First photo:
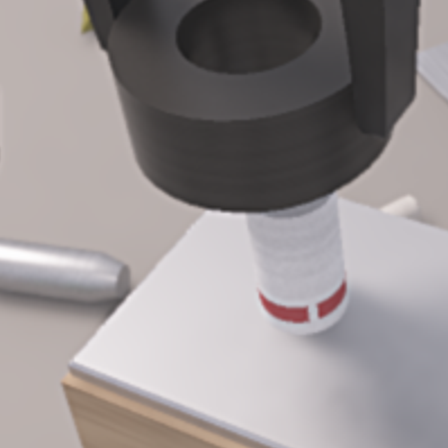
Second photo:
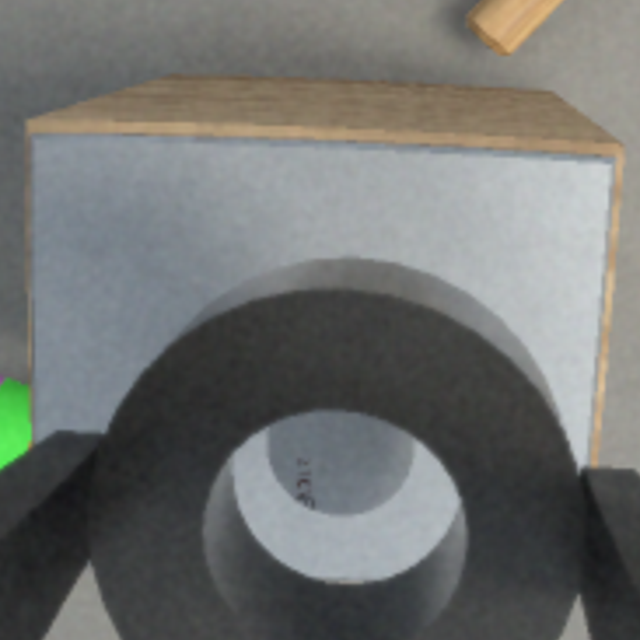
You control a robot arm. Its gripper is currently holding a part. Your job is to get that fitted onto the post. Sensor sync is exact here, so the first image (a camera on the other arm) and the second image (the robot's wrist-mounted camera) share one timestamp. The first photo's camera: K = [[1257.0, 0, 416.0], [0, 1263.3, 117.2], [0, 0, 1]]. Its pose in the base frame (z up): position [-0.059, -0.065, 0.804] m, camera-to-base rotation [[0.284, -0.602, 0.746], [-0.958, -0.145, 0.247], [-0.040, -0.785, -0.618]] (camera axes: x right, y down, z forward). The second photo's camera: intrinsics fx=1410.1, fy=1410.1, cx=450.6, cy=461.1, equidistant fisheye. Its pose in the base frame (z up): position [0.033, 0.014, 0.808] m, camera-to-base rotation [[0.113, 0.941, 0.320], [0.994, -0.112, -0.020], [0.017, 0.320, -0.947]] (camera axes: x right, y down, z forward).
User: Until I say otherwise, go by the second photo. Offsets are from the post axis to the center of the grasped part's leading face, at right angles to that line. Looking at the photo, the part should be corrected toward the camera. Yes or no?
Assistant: No
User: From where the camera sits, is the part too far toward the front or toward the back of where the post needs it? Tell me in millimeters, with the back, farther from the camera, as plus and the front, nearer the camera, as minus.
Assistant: -2.0 mm
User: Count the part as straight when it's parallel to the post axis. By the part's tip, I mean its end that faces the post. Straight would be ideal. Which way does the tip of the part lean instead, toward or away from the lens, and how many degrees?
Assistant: Away from the lens, 2°
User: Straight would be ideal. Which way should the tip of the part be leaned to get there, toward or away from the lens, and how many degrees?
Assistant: Toward the lens, 2°
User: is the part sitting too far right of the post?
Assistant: yes
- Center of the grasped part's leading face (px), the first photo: (264, 120)
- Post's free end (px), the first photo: (288, 186)
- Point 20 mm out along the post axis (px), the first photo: (274, 82)
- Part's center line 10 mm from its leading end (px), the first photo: (255, 67)
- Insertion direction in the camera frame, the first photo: [0.04, 0.79, 0.62]
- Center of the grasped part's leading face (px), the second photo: (347, 476)
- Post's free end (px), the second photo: (340, 446)
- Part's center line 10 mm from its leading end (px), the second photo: (340, 511)
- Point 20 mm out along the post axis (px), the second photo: (327, 519)
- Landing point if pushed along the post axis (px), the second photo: (354, 429)
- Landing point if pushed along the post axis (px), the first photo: (275, 191)
